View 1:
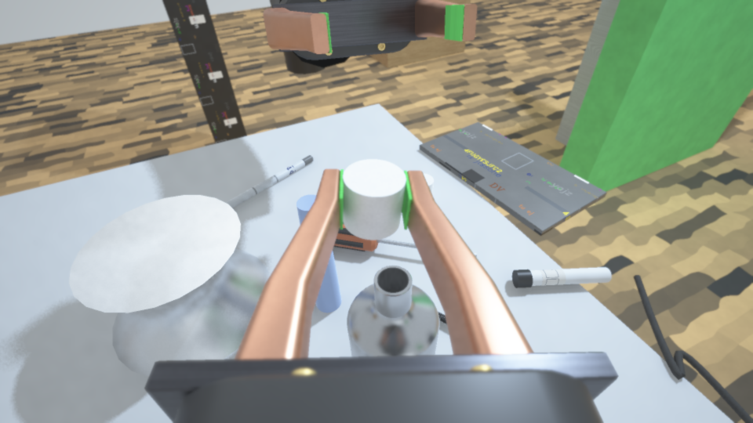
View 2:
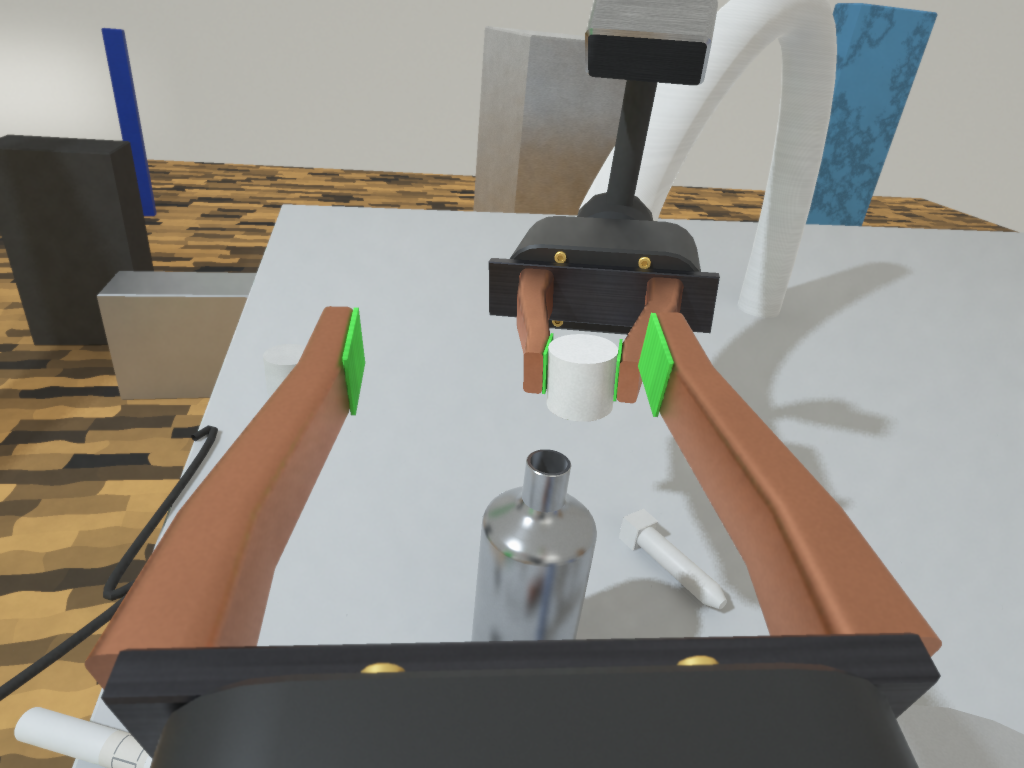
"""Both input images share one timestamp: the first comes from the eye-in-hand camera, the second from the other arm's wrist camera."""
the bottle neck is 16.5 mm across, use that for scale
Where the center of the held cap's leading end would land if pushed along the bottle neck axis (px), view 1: (374, 269)
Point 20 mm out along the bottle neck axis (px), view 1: (393, 248)
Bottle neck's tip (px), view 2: (548, 462)
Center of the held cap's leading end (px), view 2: (579, 404)
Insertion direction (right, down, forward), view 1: [0.03, 0.74, 0.67]
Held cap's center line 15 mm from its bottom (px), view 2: (582, 364)
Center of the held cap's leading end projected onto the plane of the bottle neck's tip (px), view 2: (567, 476)
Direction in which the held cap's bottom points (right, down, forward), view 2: [-0.01, 0.88, 0.48]
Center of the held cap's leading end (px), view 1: (371, 220)
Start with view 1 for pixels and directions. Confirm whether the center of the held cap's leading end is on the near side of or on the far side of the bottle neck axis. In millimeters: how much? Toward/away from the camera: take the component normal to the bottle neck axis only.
6 mm to the far side
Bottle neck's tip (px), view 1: (392, 279)
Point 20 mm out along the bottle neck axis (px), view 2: (555, 415)
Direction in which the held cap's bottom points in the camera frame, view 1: [-0.06, 0.74, 0.66]
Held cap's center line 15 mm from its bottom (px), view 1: (373, 189)
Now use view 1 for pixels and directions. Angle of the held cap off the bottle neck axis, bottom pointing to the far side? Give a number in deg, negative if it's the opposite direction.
0
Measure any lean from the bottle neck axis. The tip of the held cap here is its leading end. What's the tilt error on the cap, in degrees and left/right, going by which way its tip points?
5° left
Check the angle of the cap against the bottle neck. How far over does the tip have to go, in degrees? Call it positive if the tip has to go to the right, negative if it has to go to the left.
+5°
